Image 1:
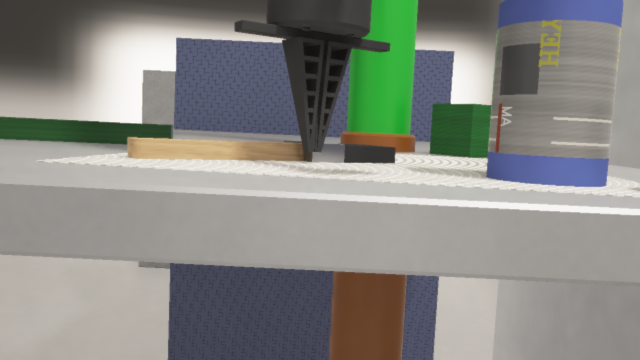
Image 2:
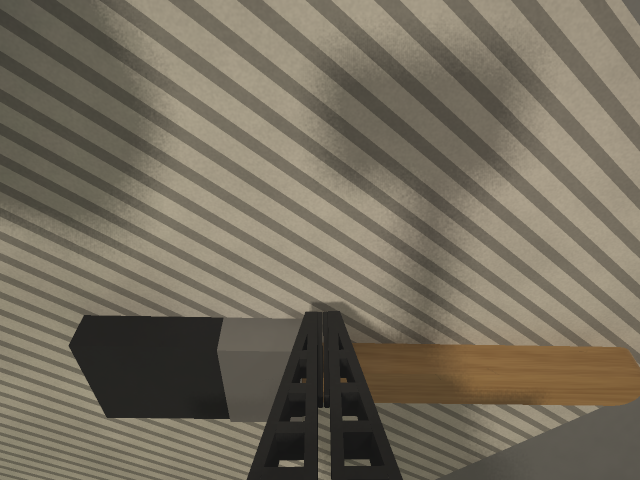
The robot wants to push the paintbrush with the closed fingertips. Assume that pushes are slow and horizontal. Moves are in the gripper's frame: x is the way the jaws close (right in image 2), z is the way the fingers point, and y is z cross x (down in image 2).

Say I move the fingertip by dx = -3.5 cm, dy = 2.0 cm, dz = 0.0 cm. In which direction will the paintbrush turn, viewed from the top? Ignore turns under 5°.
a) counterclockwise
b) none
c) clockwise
a

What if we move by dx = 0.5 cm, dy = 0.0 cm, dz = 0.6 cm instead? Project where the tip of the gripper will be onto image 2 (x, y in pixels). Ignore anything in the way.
(338, 303)

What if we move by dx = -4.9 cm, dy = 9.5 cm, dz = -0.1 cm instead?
(213, 464)

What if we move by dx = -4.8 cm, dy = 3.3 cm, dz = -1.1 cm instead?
(177, 410)

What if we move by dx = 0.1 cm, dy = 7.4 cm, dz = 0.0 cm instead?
(327, 437)
